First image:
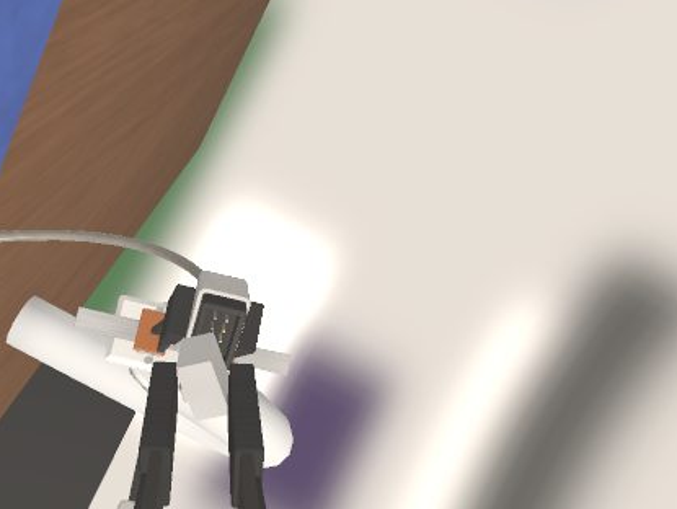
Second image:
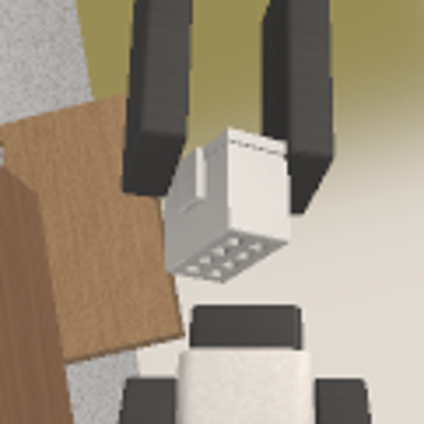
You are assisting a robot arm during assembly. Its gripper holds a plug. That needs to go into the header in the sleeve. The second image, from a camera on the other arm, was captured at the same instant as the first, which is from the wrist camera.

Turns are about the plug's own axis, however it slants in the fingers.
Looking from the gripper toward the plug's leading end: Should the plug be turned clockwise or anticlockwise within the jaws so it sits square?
clockwise
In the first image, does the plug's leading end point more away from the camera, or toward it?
away
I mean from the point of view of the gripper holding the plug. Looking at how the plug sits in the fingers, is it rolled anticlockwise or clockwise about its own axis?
anticlockwise
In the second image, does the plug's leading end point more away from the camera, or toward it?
toward
